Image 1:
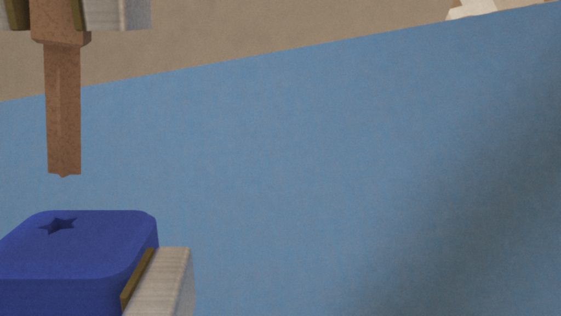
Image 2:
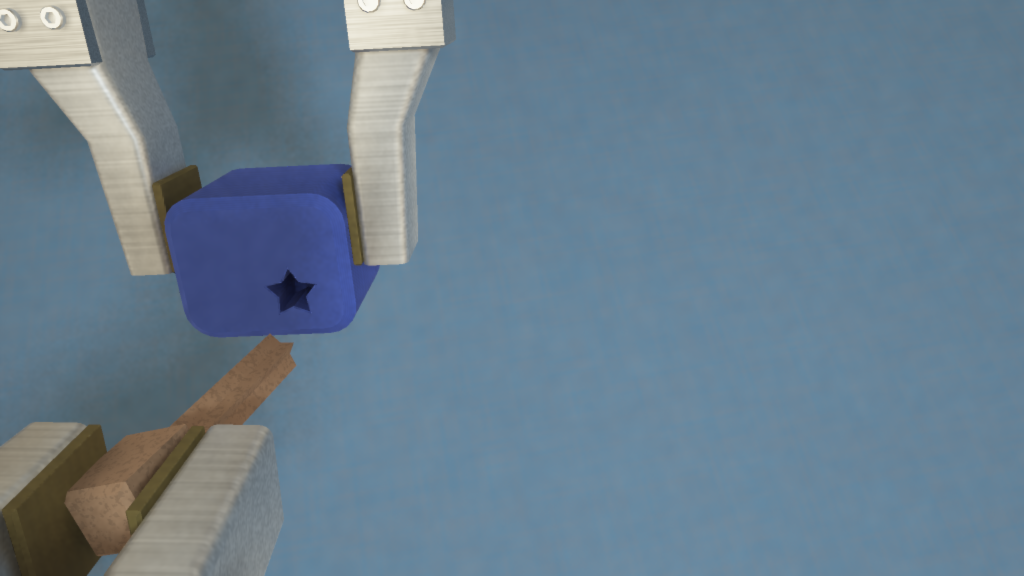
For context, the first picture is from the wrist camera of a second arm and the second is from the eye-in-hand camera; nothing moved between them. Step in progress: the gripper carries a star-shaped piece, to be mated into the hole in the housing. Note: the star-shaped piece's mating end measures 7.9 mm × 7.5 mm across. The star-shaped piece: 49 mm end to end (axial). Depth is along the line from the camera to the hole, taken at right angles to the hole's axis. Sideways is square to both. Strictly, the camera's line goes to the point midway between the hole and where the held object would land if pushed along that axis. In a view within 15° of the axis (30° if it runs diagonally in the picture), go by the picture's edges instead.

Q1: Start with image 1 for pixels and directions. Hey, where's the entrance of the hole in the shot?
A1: (58, 224)
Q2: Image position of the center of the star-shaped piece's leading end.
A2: (65, 171)
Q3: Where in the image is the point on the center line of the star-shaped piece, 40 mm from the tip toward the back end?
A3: (62, 14)
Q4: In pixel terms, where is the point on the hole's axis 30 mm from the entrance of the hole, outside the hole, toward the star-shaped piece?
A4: (34, 110)
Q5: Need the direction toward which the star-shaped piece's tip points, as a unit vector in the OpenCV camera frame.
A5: [-0.16, 0.93, 0.32]
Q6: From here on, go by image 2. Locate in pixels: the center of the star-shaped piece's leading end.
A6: (278, 352)
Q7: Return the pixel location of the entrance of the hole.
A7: (291, 293)
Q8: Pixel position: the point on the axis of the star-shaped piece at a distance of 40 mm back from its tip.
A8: (147, 484)
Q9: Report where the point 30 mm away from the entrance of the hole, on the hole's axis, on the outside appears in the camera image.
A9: (237, 362)
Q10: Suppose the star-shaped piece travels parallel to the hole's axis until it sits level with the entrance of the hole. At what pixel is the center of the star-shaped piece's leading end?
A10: (296, 326)
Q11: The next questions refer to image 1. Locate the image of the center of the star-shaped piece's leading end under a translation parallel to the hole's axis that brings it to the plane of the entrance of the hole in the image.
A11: (73, 211)
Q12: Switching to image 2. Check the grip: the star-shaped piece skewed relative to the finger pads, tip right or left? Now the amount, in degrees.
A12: Right, 9 deg
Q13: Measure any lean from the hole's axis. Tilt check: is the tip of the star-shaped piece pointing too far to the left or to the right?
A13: right
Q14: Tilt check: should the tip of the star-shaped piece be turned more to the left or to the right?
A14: left
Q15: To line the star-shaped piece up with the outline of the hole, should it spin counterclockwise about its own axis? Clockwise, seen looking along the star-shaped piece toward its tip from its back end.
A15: No
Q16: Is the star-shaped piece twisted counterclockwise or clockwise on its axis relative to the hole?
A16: Counterclockwise
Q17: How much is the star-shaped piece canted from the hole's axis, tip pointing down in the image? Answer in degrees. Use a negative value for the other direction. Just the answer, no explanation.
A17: -1
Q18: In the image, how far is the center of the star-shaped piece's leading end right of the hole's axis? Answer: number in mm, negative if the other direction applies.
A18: 0.2
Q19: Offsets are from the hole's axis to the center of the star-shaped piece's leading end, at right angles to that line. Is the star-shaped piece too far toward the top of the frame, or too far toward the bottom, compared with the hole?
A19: Too far toward the bottom
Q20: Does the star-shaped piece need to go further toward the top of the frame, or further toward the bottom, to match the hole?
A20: Further toward the top
